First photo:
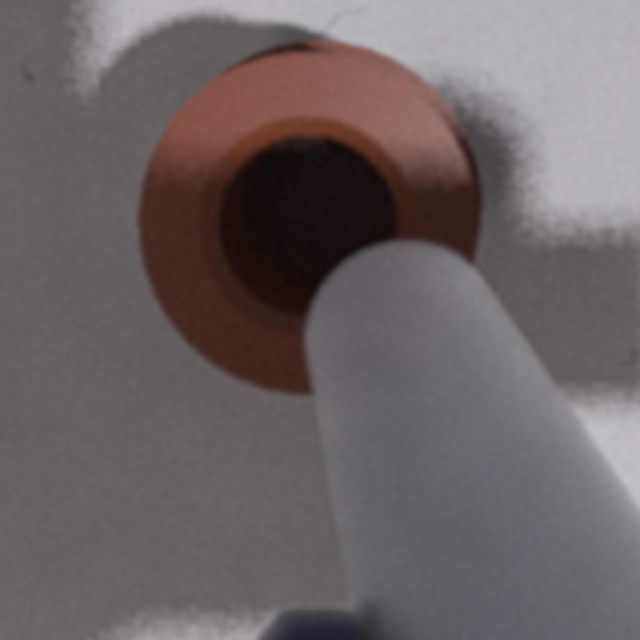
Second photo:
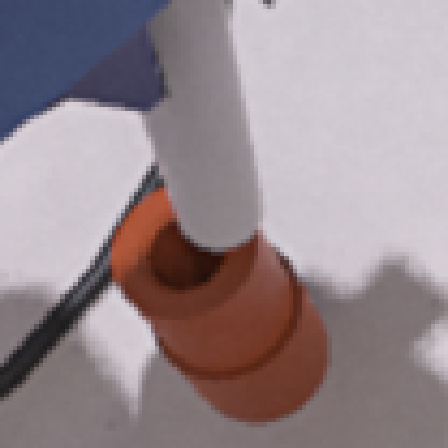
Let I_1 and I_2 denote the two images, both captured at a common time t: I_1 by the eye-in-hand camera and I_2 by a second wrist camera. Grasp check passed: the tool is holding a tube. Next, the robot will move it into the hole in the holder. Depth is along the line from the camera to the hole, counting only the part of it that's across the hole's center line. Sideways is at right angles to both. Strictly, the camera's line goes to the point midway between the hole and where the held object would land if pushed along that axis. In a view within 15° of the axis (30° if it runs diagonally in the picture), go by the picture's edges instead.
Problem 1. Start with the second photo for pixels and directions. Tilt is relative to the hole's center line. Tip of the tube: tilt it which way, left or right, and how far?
7° to the right

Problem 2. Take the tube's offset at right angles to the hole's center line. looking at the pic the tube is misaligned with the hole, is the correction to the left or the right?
to the left

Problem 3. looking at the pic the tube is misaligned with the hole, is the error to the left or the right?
to the right

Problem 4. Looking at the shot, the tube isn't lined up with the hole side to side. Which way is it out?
Right

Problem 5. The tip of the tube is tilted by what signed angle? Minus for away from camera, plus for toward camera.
-6°

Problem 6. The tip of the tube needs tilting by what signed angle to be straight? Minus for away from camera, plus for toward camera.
+6°
